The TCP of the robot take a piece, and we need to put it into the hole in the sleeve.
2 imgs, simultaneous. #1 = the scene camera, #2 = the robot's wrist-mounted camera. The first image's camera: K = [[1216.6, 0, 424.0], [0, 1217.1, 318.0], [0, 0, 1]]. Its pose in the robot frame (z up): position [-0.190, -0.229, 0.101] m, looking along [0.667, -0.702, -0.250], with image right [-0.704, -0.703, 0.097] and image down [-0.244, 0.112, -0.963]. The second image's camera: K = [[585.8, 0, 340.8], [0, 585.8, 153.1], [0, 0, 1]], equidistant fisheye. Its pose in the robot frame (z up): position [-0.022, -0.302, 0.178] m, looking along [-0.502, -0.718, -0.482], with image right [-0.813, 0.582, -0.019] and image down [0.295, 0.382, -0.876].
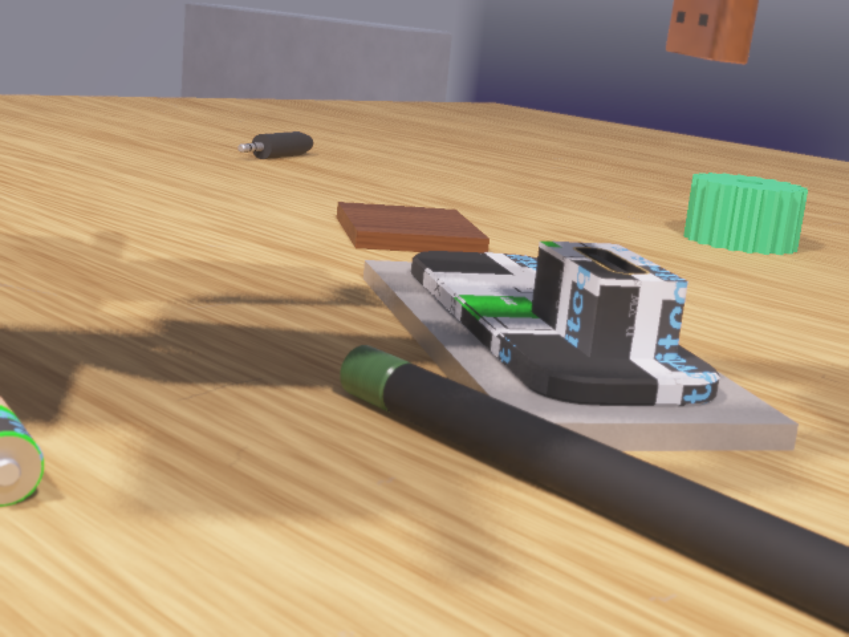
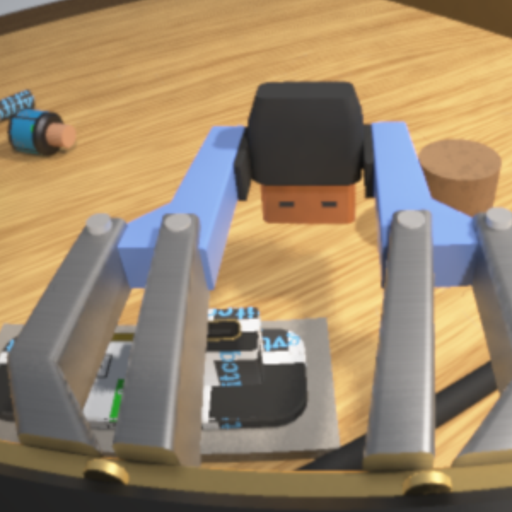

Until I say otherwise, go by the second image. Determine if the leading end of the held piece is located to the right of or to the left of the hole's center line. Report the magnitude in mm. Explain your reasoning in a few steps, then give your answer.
Bottom at [309, 217], hole at [200, 330]
Gap along the axis ≈ 40.6 mm
Pushed straight in, it lands at [316, 334]
Its miss has a component of 114.1 px right
Scale that way ≈ 3.51 px/mm
Offset = 114.1 / 3.51 = 32.5 mm
=> 32.5 mm right

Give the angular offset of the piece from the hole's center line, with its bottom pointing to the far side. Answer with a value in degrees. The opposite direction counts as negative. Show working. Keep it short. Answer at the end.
If it were straight, the piece would be seen about 55° from end-on
It's seen about 56° from end-on
Its rear end leans 56 - 55 = 1° to the far side, so its bottom points to the near side
=> -1

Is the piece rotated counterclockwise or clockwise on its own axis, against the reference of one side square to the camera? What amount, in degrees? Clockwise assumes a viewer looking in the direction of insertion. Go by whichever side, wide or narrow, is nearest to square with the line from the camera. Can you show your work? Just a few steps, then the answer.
Across its bottom, its midline runs from [263, 216] to [355, 217]
Square to the camera, that would run from [263, 218] to [355, 215]
So it's rolled about 4° clockwise
=> 4 degrees clockwise

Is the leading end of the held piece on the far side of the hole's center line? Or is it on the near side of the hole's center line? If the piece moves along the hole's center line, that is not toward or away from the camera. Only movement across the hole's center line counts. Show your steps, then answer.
The second image: bottom at [309, 217], hole at [200, 330]
The first image: bottom at [704, 57], hole at [609, 260]
Let g be the gap along the axis, d the offset away from the second image's camera, and s the offset to the right in the second image
s ≈ 32.5 mm
In the second image it looks 20.3 mm out along the axis: 0.71 g + 0.69 d - 0.09 s = 20.3
In the first image it looks 33.9 mm out along the axis: 0.98 g + 0.1 d - 0.16 s = 33.9
Solving: g = 40.7 mm, d = -8.3 mm
=> Near side

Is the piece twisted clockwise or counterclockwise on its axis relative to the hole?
Clockwise

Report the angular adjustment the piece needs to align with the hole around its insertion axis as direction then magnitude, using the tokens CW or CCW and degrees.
CCW 5
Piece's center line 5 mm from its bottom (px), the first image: [710, 25]
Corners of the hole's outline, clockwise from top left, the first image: [571, 247], [603, 248], [651, 274], [616, 273]
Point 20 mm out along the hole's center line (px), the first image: [624, 157]
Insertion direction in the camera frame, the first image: [-0.10, 0.96, 0.25]
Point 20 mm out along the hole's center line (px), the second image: [188, 278]
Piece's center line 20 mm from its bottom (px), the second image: [306, 142]
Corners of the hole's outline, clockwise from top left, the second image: [164, 322], [240, 320], [239, 337], [161, 340]
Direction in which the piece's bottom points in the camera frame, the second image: [0.00, 0.89, 0.46]
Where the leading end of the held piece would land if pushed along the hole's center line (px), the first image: [667, 303]
